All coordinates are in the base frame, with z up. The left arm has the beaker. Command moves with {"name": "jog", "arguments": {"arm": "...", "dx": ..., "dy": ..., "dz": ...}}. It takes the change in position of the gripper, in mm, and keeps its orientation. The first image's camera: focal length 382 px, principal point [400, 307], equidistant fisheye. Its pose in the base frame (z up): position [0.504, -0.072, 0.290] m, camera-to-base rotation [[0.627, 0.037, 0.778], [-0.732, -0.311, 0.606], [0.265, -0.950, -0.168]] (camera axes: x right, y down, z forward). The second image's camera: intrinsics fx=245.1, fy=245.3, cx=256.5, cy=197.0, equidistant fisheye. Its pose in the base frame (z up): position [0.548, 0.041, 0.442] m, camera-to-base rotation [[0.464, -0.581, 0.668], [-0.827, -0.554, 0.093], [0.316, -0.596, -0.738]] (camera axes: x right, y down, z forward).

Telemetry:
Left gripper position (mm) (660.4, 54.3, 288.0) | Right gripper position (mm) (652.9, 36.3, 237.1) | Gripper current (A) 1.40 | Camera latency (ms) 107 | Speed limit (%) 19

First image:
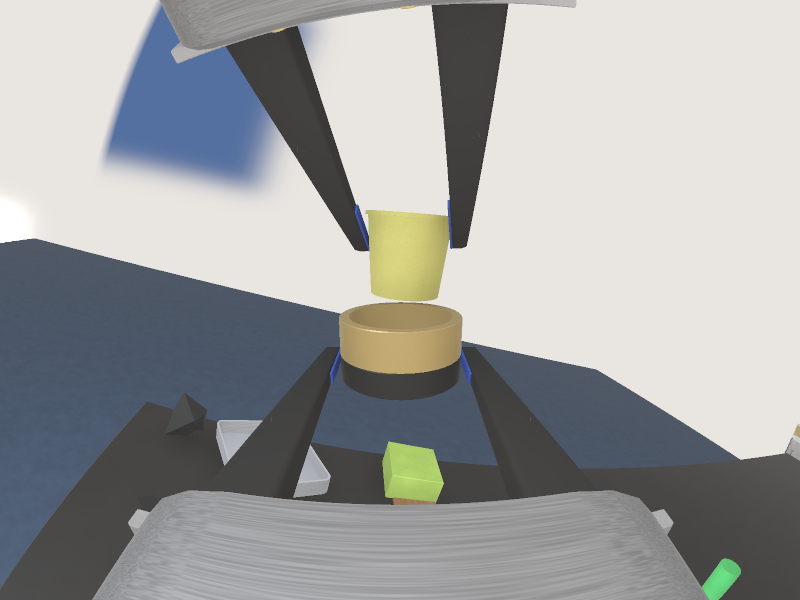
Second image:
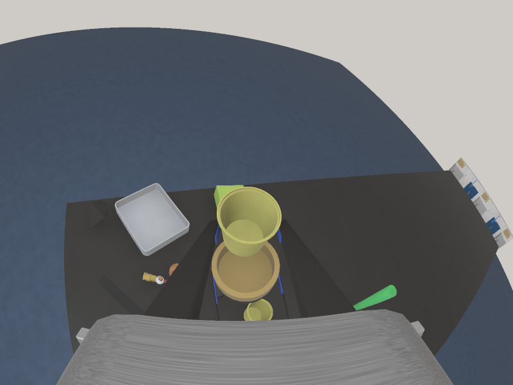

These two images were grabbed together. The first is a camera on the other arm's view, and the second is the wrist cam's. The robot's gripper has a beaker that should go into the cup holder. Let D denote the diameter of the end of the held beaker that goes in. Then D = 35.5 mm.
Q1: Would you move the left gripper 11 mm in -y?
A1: {"name": "jog", "arguments": {"arm": "left", "dx": 0.0, "dy": -11.0, "dz": 0.0}}

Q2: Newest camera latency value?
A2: 107 ms

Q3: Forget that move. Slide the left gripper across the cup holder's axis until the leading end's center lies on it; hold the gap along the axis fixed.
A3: {"name": "jog", "arguments": {"arm": "left", "dx": -18.4, "dy": -13.7, "dz": -1.6}}
